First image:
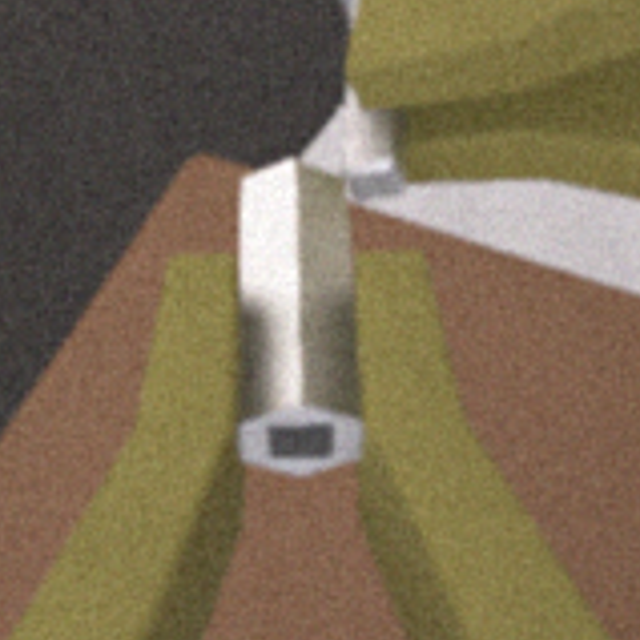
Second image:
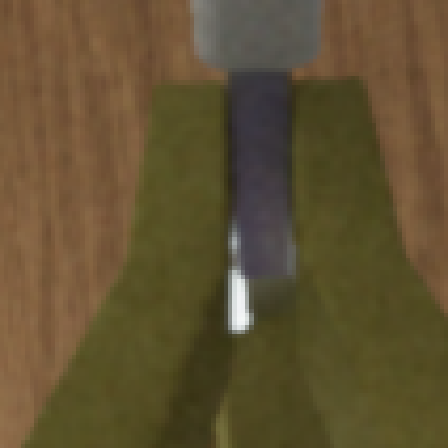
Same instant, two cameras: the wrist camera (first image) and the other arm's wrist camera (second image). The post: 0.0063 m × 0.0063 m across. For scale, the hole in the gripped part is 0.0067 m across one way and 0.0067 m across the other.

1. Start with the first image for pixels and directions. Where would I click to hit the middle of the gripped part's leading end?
(294, 196)
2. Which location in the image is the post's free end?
(374, 186)
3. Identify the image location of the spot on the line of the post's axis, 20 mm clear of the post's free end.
(369, 327)
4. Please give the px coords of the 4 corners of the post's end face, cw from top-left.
(346, 175), (390, 167), (401, 196), (359, 204)
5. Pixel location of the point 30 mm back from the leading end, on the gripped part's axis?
(300, 422)
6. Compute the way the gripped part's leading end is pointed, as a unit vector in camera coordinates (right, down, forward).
[-0.02, -0.70, 0.71]
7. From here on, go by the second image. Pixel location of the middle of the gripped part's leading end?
(250, 197)
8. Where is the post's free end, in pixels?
(263, 258)
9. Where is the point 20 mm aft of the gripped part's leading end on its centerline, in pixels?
(259, 302)
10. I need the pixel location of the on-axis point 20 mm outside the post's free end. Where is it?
(265, 353)
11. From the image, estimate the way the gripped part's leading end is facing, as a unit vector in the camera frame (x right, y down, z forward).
[-0.06, -0.81, -0.58]
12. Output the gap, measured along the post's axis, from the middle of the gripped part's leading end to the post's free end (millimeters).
0.7 mm
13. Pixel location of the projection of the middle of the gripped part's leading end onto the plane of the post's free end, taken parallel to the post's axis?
(250, 193)
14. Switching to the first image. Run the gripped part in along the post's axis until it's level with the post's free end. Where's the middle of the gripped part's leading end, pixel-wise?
(295, 192)
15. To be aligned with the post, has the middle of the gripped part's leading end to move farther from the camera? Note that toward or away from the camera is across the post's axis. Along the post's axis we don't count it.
no
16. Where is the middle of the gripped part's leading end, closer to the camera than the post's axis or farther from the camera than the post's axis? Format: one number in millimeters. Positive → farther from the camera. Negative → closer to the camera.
2.0
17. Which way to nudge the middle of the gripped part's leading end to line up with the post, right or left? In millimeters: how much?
right, 9.3 mm
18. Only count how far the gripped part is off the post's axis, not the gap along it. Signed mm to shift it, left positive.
-9.3 mm
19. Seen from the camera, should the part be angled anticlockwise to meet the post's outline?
Yes
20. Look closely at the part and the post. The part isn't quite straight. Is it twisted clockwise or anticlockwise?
clockwise
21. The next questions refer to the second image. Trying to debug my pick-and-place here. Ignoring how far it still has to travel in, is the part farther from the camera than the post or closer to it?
Farther
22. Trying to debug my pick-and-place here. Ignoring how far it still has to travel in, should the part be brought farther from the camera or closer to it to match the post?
Closer
